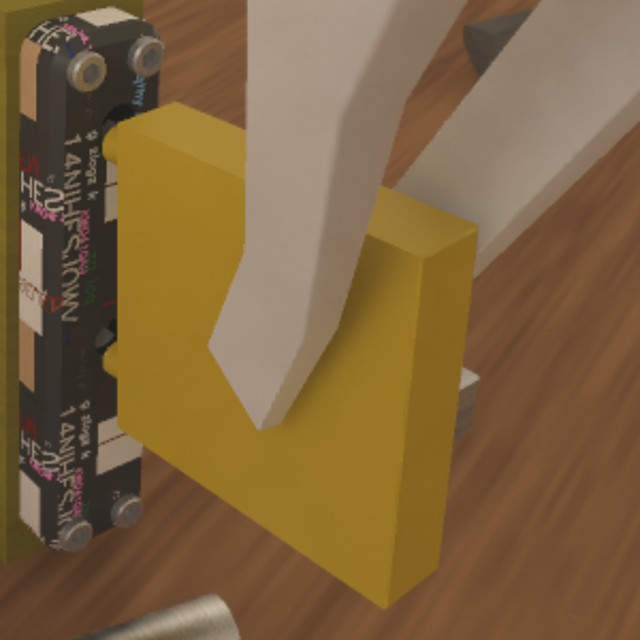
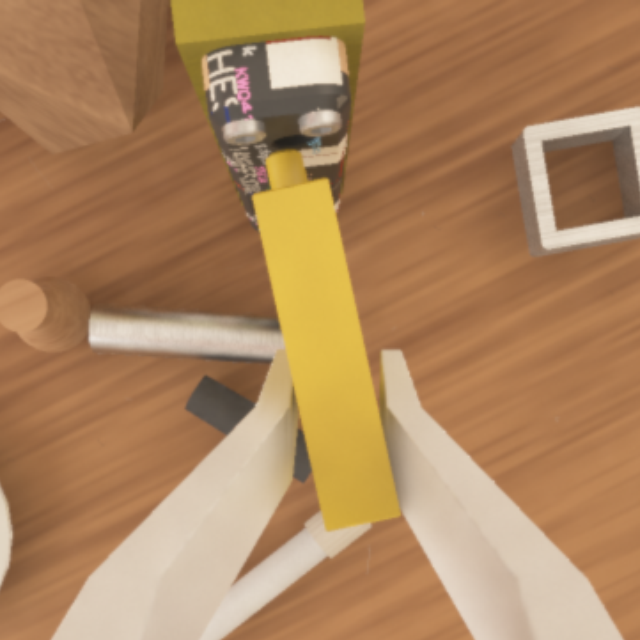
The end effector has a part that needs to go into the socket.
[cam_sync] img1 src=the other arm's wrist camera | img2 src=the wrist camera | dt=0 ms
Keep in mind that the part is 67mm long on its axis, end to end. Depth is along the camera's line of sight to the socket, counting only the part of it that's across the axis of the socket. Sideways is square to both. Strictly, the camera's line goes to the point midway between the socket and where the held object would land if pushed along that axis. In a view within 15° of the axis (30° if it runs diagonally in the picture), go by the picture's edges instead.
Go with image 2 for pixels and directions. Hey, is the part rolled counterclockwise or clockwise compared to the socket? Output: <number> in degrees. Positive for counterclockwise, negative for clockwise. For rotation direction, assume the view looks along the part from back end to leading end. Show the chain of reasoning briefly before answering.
Across its leading end, its midline runs from (274, 188) to (304, 181)
Matched to the socket, that would run from (274, 187) to (304, 181)
So it's rolled about 1° counterclockwise
Final answer: 1
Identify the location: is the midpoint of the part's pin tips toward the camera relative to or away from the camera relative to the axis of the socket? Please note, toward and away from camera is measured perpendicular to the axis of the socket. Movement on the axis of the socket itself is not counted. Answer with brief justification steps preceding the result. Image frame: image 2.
Image 2: leading end at (289, 184), socket at (297, 172)
Image 1: leading end at (114, 252), socket at (116, 236)
Let g be the gap along the axis, d the offset away from image 2's camera, and s the offset to the right in image 2
s ≈ -1.9 mm
In image 2 it looks 2.2 mm out along the axis: 0.97 g + 0.24 d = 2.2
In image 1 it looks 2.7 mm across the axis (down is positive): 0.74 d - 0.67 s = 2.7
Solving: g = 1.8 mm, d = 1.9 mm
Final answer: Away
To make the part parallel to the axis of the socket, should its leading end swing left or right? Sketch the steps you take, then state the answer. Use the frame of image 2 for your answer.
Leading end at (289, 184)
50 mm back along its center line: (342, 425)
If it were straight, that would be at (318, 428)
The difference has a component of 23.4 px right
At about 4.88 px/mm, that's 23.4 / 4.88 = 4.8 mm
Its back end leans asin(4.8 / 50) = 6° that way, so its leading end points left
Final answer: Right
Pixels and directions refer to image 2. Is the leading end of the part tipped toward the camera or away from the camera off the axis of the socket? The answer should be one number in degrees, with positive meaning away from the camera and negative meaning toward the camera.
1
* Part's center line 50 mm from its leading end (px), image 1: (337, 375)
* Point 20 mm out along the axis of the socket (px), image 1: (188, 285)
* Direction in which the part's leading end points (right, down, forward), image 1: [-0.64, -0.29, 0.71]
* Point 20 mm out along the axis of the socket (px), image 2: (309, 271)
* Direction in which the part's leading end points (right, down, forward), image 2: [-0.21, -0.98, -0.02]
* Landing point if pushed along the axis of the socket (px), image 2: (288, 175)
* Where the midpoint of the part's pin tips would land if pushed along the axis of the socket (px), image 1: (107, 248)
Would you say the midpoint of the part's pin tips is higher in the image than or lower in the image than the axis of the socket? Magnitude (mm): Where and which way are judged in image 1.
Lower, 2.7 mm
